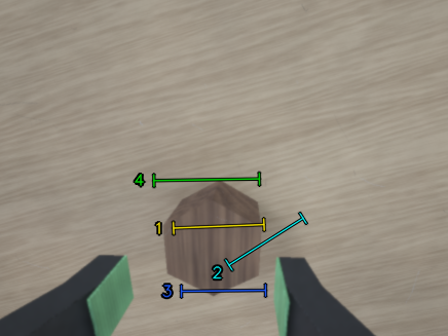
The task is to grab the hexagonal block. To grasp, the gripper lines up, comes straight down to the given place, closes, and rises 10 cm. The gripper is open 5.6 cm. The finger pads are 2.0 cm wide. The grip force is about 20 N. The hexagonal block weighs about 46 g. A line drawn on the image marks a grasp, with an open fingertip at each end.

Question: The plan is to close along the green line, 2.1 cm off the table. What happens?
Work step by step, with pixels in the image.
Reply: Open fingertips: (153, 180) and (259, 178)
Way in: clear.
The fingers overlap it by 1.6 cm from their tips.
They meet a corner or a slope.
That's too steep for friction to hold.
Answer: It slips out as the fingers close.
